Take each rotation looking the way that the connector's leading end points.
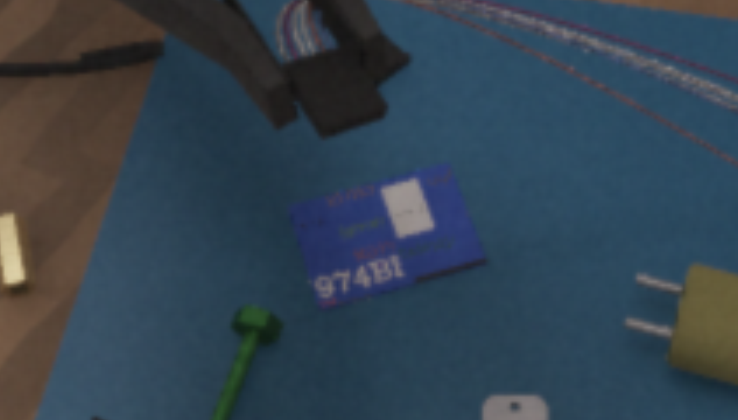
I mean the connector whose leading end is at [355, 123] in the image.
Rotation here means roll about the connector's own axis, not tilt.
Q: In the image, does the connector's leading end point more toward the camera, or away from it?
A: toward
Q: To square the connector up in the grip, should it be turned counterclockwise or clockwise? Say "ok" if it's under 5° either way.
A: clockwise
